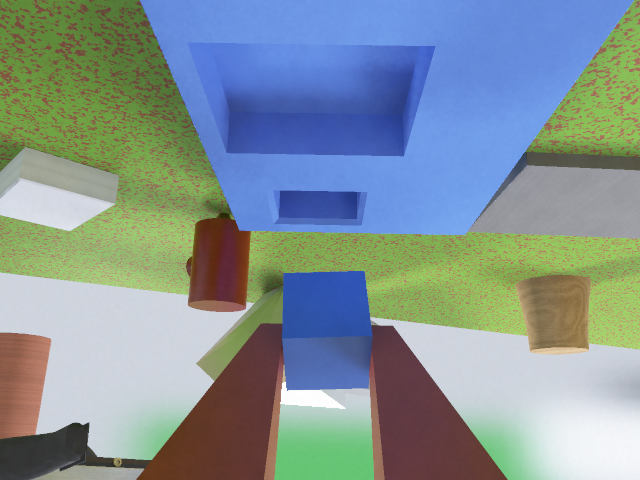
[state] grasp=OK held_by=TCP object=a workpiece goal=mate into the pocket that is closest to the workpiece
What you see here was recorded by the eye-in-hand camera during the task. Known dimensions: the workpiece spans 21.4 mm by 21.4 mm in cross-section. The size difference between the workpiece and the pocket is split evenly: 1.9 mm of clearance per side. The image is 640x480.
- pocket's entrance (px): [317, 209]
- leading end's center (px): [324, 299]
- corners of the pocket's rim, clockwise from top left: [271, 192], [361, 194], [356, 223], [278, 222]
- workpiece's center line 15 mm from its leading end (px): [326, 342]
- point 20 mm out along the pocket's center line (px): [315, 273]
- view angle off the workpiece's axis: 47 degrees
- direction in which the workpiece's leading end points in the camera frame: [-0.03, -0.66, 0.75]
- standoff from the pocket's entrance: 29 mm
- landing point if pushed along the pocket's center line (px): [326, 202]

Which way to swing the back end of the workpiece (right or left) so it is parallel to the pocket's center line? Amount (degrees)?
left, 3 degrees

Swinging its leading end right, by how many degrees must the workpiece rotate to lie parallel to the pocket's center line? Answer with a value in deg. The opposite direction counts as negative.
3

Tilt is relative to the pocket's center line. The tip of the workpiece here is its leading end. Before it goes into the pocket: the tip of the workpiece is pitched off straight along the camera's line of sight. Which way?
Away from the lens

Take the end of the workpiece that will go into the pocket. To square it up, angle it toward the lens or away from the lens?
Toward the lens

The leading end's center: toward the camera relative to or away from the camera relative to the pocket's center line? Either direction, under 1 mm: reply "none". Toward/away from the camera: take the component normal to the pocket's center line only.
toward

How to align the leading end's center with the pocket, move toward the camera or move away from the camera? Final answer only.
away

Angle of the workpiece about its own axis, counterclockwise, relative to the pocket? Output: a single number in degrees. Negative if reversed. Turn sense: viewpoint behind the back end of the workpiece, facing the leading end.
0

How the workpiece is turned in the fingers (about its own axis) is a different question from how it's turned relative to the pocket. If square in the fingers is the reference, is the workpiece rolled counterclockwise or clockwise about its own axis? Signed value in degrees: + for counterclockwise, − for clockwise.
1
